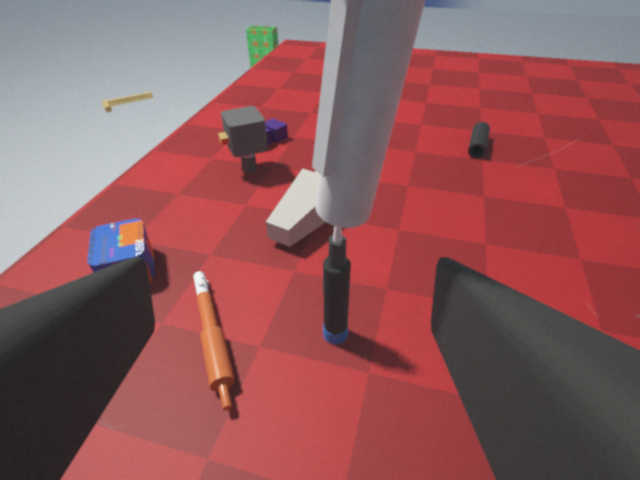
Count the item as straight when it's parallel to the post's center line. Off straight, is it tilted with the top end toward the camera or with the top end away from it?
Top toward

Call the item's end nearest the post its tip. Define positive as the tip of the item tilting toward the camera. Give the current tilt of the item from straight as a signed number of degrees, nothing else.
-3

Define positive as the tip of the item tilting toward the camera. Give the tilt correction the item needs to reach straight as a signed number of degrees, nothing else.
3

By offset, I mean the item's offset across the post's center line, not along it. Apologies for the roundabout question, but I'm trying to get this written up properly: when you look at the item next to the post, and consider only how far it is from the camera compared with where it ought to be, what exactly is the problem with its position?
It's too close to the camera

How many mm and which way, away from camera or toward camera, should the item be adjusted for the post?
52.7 mm away from the camera.

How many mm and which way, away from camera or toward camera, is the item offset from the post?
52.7 mm toward the camera.

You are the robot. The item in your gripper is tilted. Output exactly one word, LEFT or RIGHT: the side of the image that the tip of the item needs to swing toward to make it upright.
RIGHT

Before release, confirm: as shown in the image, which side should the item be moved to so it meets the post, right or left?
Left

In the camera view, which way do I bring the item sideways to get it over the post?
To the left

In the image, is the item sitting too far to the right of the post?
Yes
